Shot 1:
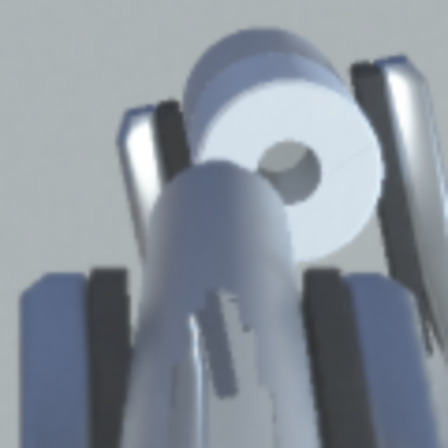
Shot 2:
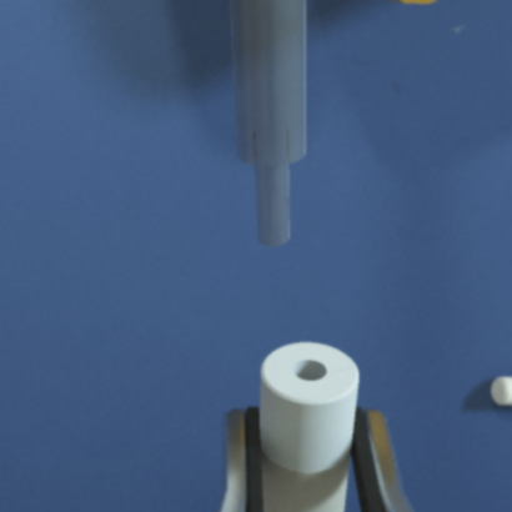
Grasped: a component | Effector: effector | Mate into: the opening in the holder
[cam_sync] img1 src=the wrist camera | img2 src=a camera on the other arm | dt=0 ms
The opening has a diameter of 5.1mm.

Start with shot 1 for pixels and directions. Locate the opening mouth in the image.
(289, 172)
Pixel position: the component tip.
(218, 188)
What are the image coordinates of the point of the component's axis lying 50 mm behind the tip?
(219, 405)
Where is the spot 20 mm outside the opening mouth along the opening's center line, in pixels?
(312, 231)
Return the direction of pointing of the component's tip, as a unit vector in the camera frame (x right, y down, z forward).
[0.08, -0.10, 0.99]
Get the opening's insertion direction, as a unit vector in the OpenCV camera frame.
[0.03, -0.10, 0.99]
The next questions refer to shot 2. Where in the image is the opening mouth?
(309, 370)
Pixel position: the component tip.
(273, 238)
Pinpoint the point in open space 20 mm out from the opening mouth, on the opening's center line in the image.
(317, 254)
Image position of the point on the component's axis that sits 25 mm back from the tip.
(269, 60)
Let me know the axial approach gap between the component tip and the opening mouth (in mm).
20.1 mm
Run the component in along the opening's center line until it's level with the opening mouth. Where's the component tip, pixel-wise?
(269, 352)
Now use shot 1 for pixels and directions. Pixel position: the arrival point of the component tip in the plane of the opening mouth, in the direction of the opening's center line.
(205, 134)
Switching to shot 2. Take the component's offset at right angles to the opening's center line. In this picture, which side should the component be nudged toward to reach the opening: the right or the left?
It should be nudged toward the right.
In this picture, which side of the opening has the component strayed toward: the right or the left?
It has strayed toward the left.
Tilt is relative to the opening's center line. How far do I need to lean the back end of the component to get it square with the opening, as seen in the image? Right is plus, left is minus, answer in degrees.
3°
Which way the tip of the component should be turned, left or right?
It should be turned to the left.
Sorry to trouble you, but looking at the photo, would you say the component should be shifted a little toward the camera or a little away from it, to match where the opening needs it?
toward
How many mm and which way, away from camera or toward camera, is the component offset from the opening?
3.7 mm away from the camera.
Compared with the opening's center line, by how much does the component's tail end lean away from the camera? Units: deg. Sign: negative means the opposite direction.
0
